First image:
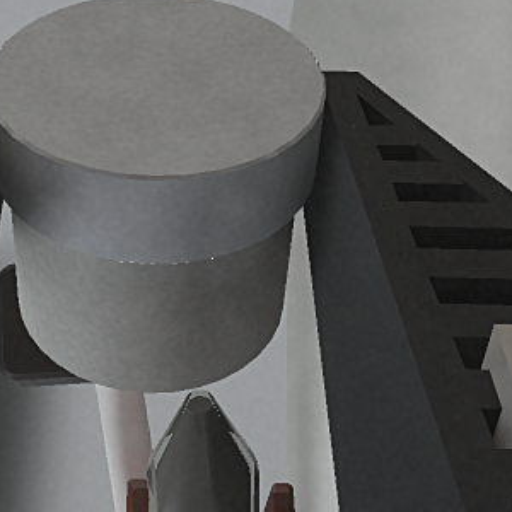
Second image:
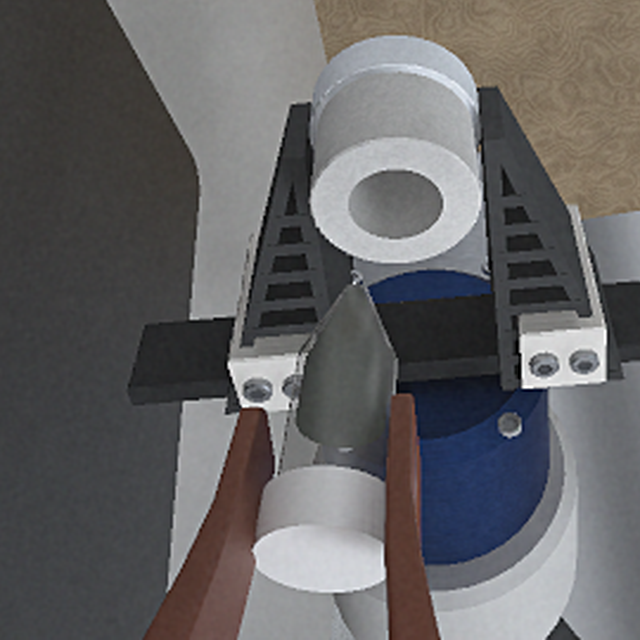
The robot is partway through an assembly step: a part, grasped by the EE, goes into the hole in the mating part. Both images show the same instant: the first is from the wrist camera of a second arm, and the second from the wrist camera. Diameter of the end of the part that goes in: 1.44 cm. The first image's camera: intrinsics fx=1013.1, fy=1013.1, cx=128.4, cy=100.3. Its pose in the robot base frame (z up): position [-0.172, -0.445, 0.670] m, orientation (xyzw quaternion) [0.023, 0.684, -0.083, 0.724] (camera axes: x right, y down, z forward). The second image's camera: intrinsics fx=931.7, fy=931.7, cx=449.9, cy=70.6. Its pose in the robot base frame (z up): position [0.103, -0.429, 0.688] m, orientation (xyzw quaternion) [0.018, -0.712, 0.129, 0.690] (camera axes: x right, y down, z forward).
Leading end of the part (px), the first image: [199, 401]
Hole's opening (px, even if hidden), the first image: [150, 290]
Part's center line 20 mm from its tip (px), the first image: [204, 505]
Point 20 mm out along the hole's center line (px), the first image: [148, 408]
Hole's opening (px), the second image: [395, 205]
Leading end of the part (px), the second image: [356, 290]
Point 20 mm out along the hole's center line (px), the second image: [396, 295]
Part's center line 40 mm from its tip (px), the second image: [324, 552]
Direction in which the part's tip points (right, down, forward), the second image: [0.02, -0.61, 0.79]
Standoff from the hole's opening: 18.3 mm
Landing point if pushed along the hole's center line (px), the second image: [359, 209]
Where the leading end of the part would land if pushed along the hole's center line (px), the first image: [206, 292]

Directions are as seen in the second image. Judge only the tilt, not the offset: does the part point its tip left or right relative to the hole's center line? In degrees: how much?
Right, 4°

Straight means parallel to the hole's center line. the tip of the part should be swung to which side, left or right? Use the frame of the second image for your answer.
left

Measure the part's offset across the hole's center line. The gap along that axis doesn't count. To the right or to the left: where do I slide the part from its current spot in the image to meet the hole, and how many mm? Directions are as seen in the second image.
To the right, 6.2 mm

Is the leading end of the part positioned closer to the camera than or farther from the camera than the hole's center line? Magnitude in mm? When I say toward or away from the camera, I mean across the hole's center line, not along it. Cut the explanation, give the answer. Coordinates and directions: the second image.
Farther, 1.0 mm

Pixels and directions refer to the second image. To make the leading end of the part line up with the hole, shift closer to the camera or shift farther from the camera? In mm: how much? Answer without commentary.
Closer, 1.0 mm

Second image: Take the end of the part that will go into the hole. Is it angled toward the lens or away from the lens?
Toward the lens

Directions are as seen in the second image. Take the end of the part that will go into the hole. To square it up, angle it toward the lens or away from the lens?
Away from the lens

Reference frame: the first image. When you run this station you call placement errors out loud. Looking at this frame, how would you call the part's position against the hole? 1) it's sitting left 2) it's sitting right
2

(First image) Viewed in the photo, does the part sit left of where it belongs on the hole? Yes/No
No
